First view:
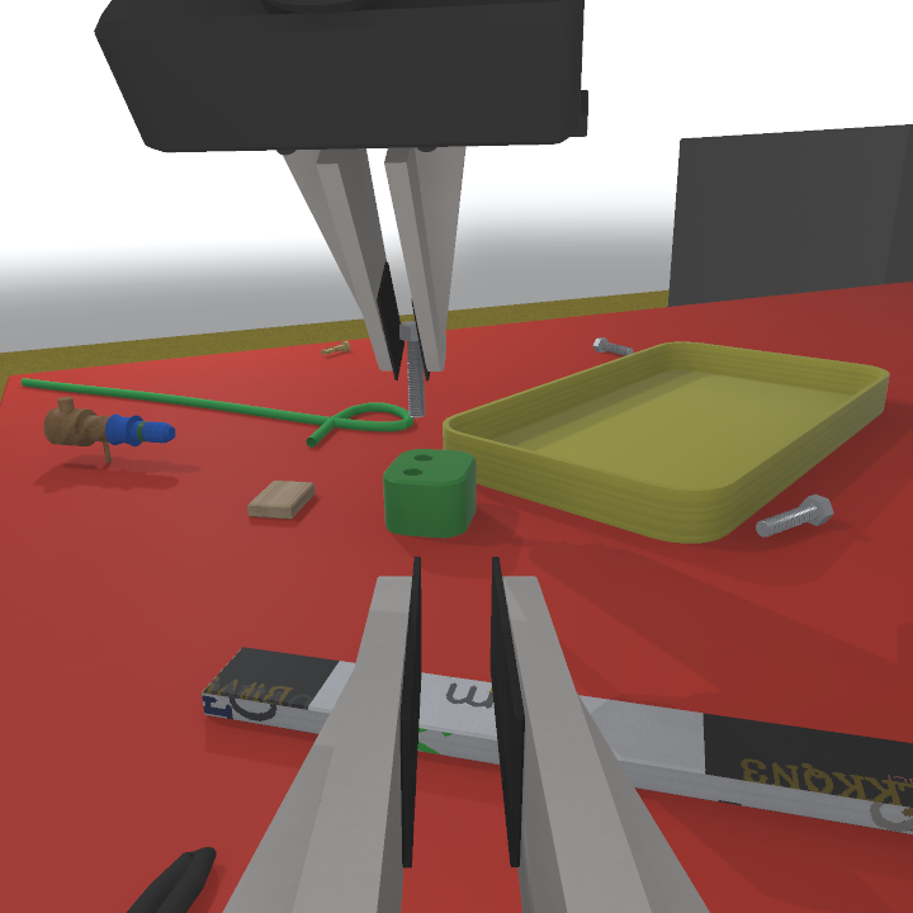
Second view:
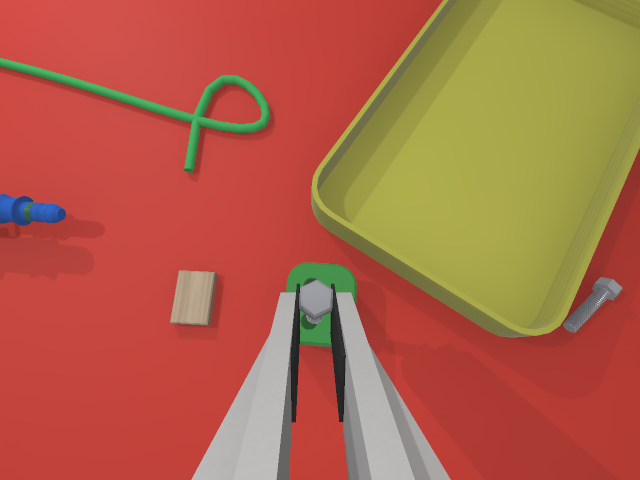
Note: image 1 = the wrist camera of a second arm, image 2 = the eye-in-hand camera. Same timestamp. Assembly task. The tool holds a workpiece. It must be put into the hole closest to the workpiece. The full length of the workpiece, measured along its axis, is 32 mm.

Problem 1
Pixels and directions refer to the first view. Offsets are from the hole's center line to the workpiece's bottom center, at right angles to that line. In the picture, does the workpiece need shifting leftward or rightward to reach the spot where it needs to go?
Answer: It needs shifting leftward.

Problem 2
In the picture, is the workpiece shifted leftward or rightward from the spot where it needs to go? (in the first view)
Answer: It's shifted rightward.

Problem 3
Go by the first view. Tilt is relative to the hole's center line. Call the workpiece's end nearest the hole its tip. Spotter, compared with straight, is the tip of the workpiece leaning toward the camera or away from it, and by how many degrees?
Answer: Toward the camera, 3°

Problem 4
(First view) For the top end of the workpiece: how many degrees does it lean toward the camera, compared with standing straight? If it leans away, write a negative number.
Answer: -3°
